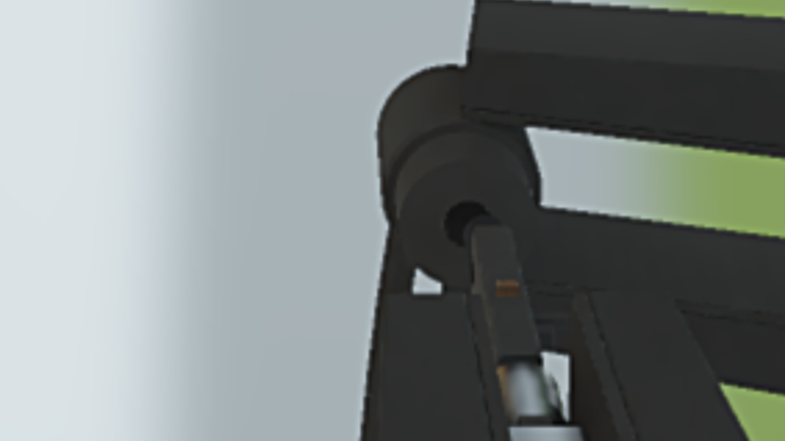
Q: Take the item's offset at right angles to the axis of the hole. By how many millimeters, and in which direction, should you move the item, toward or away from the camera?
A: 0.8 mm toward the camera
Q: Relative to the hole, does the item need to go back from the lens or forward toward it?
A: Forward toward the lens, 0.8 mm.
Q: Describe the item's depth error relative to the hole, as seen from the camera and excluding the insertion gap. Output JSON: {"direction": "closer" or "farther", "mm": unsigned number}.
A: {"direction": "farther", "mm": 0.8}
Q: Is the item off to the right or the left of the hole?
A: It's off to the right.
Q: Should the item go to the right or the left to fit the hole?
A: It should go to the left.
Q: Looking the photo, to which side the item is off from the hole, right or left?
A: Right
